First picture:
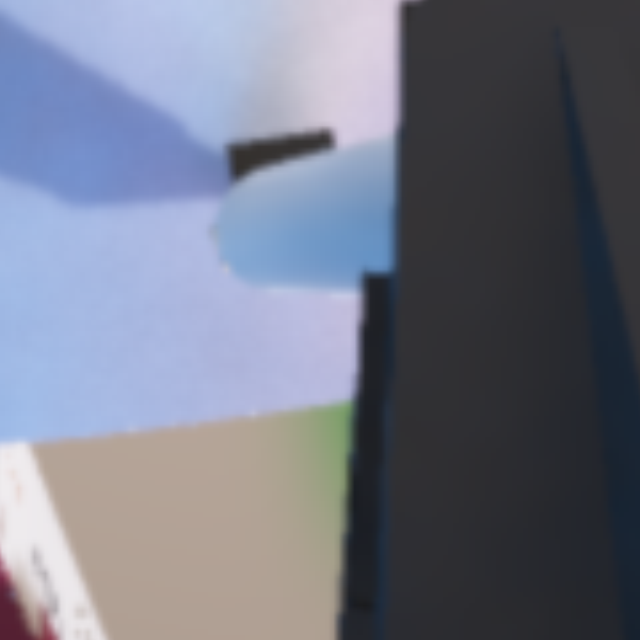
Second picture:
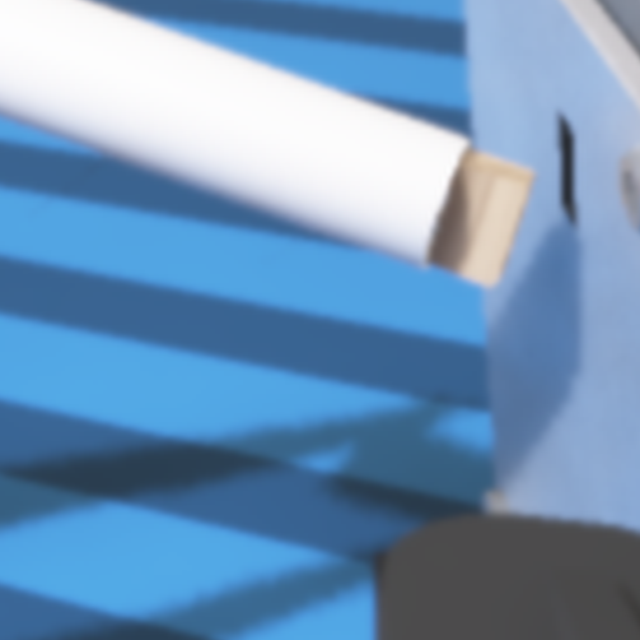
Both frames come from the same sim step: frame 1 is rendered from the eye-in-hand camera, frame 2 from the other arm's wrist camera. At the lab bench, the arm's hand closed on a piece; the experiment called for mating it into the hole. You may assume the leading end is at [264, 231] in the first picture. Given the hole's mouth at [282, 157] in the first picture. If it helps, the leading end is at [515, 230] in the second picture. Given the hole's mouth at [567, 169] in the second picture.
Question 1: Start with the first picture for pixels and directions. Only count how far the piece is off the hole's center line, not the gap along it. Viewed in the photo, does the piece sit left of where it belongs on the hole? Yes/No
Yes
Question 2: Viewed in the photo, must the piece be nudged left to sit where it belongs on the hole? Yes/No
No
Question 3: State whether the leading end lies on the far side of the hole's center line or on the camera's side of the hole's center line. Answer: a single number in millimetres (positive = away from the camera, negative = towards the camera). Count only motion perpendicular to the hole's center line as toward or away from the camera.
+4.5
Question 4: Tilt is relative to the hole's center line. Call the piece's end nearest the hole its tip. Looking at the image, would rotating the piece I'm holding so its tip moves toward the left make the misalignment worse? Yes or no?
Yes
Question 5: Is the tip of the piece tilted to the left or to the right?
The tip is tilted to the left.
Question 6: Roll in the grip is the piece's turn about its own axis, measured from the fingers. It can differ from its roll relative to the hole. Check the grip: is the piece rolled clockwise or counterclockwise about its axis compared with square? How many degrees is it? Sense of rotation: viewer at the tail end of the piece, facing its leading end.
18 degrees counterclockwise
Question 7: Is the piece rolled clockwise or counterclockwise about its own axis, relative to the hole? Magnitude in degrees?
8 degrees counterclockwise
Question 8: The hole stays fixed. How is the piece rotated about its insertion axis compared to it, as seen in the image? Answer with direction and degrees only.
counterclockwise 8 degrees
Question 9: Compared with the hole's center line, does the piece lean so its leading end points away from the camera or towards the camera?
away
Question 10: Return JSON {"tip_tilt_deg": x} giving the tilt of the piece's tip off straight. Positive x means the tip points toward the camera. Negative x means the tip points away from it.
{"tip_tilt_deg": -31}
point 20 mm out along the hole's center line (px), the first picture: [295, 266]
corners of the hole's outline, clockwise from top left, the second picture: [557, 106], [573, 131], [576, 231], [561, 205]
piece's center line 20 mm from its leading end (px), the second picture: [306, 154]
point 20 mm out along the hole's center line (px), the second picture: [349, 206]
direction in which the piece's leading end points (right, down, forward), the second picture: [0.93, 0.34, -0.17]
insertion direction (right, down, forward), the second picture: [0.98, -0.17, 0.13]
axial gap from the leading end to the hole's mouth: 6.1 mm
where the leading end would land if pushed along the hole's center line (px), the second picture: [582, 218]
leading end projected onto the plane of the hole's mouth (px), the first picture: [261, 199]
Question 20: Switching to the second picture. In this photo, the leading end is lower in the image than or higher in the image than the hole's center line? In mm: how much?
4.6 mm lower
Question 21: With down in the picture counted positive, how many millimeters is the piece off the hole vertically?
4.6 mm
